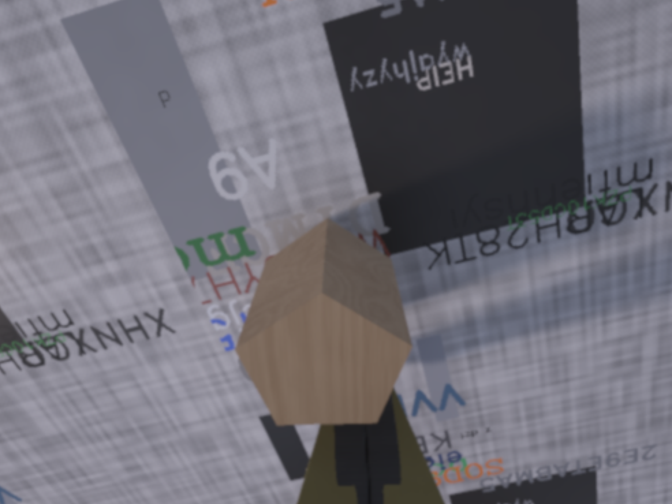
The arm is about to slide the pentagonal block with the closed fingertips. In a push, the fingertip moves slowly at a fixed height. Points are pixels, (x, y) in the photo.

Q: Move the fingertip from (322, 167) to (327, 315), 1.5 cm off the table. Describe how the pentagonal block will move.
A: It slides along with almost no turn.
